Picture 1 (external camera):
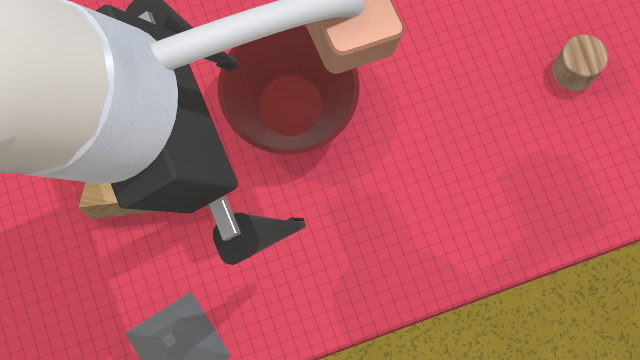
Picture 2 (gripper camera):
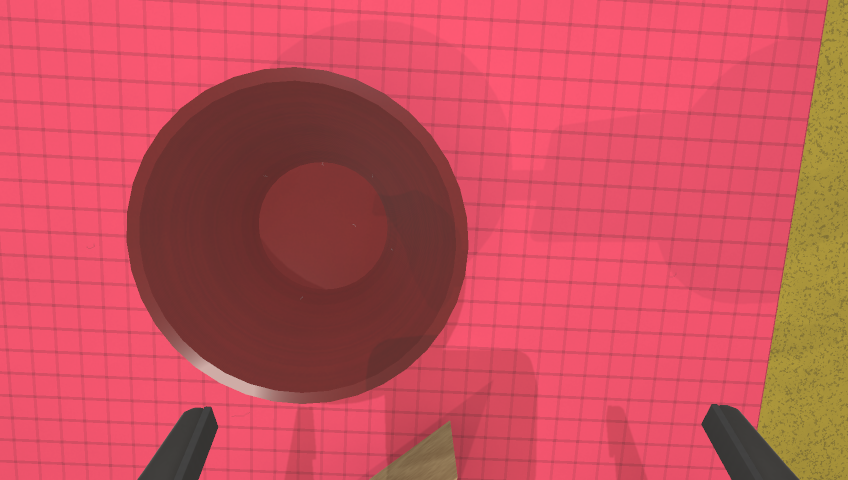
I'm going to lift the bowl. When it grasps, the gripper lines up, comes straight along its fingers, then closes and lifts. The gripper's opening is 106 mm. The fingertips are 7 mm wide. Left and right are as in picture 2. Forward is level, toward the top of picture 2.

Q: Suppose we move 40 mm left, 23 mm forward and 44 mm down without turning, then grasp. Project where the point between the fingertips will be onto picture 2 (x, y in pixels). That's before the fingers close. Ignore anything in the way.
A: (313, 269)

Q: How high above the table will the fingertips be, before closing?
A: 36 mm

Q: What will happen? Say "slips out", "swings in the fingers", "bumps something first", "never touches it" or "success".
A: success

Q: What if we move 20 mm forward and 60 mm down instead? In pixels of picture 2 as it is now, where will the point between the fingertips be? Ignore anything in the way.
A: (446, 267)

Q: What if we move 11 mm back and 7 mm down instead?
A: (460, 446)

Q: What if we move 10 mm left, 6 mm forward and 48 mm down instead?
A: (417, 320)

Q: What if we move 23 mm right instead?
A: (566, 413)
